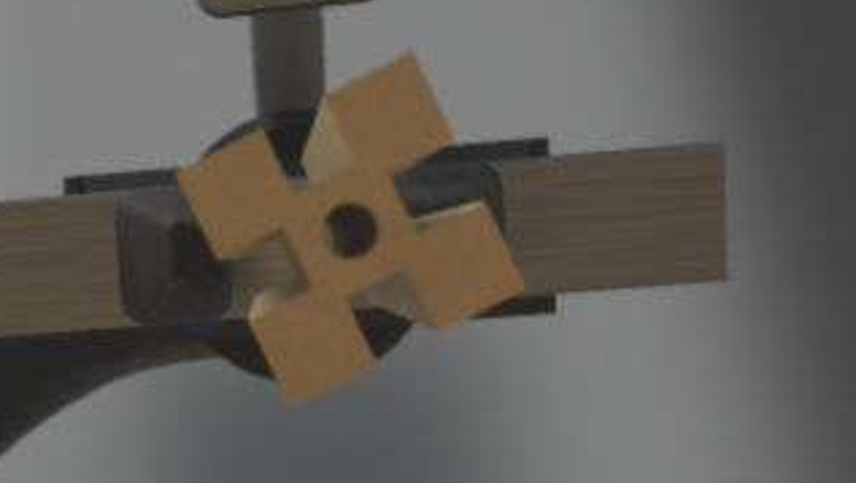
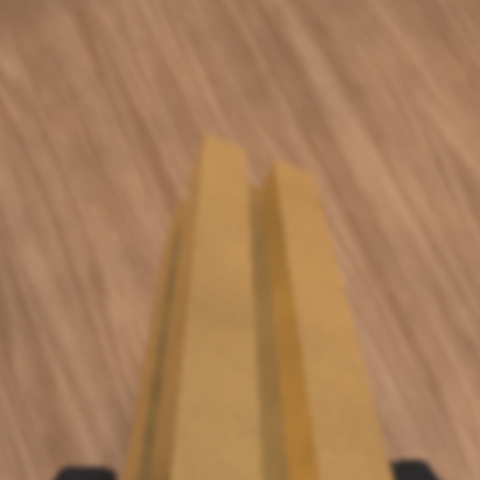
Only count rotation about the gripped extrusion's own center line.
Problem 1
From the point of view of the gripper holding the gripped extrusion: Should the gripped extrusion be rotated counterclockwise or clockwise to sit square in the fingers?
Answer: Counterclockwise
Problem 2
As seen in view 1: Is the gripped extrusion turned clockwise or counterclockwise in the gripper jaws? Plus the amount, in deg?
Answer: 22 degrees counterclockwise
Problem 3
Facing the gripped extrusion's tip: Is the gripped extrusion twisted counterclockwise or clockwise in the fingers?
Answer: Counterclockwise
